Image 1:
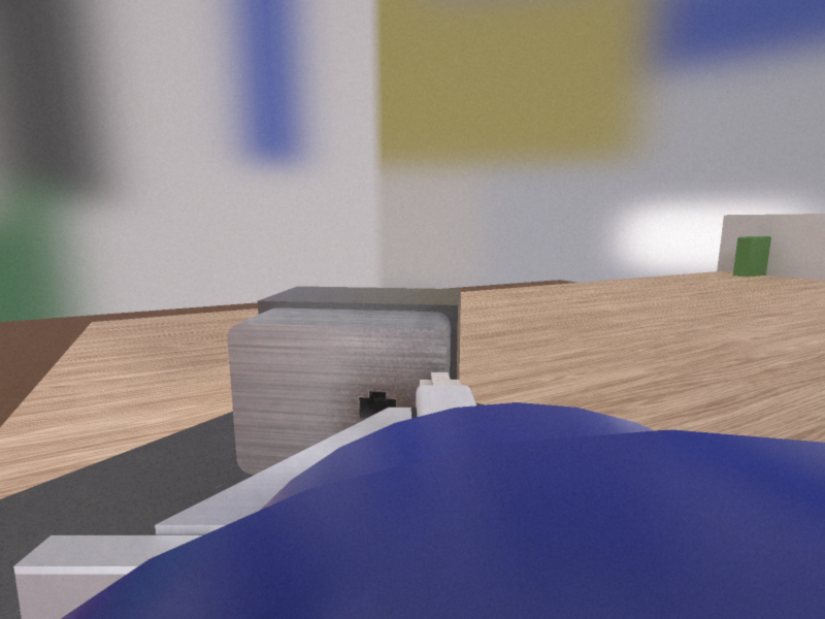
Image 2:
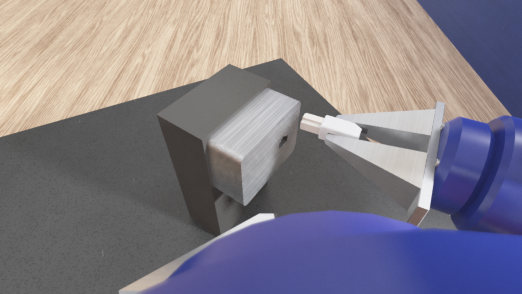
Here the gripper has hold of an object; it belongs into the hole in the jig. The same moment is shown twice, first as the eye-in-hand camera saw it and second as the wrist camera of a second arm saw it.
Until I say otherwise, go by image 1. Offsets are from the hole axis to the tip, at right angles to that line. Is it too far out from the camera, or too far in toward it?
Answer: Too far in toward the camera, 15 mm.
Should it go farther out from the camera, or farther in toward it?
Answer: Farther out from the camera, 15 mm.
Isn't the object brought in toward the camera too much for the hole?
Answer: Yes
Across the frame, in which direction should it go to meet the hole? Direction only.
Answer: left
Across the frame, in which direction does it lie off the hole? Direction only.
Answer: right
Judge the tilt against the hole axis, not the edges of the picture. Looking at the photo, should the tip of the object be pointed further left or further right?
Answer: It should be pointed further right.
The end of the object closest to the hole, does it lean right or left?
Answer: It leans left.
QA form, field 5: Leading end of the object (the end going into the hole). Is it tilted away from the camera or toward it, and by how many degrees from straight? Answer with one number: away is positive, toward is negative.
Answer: 5°
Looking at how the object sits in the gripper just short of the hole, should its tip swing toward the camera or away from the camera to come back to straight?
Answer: Its tip should swing 5° toward the camera.
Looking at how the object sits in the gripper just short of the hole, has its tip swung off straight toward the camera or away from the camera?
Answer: Its tip has swung 5° away from the camera.
